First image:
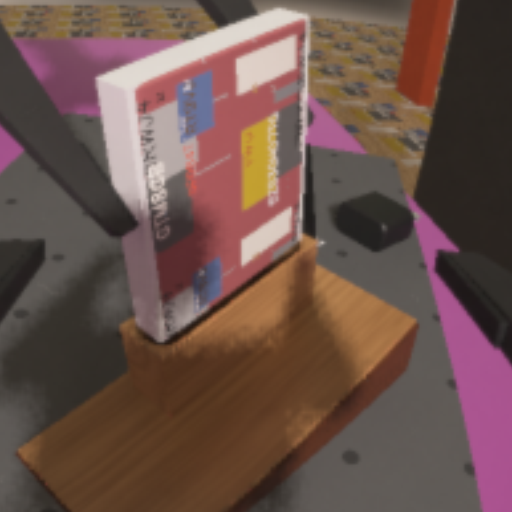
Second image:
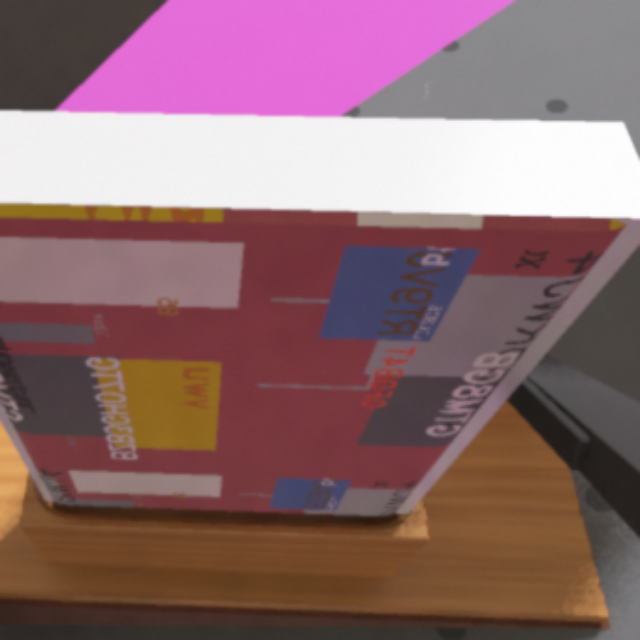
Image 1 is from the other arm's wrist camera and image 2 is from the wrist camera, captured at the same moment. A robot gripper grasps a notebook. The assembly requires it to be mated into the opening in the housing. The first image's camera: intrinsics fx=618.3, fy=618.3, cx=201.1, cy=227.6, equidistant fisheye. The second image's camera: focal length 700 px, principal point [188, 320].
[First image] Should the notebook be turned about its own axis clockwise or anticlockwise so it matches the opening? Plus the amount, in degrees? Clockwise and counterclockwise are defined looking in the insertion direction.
0.0°
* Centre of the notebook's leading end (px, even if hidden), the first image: [225, 278]
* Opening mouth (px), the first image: [225, 280]
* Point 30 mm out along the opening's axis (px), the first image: [222, 216]
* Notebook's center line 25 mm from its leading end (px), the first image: [223, 226]
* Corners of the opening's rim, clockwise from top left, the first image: [131, 324], [275, 224], [307, 241], [162, 349]
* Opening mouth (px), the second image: [223, 479]
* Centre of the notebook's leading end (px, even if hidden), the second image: [223, 477]
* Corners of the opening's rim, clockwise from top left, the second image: [47, 436], [402, 448], [412, 524], [36, 511]
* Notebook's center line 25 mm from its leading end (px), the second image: [228, 430]
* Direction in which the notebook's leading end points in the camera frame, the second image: [0.01, 0.53, 0.85]
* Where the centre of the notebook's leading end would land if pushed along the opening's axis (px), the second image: [223, 479]
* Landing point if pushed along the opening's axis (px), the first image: [225, 280]
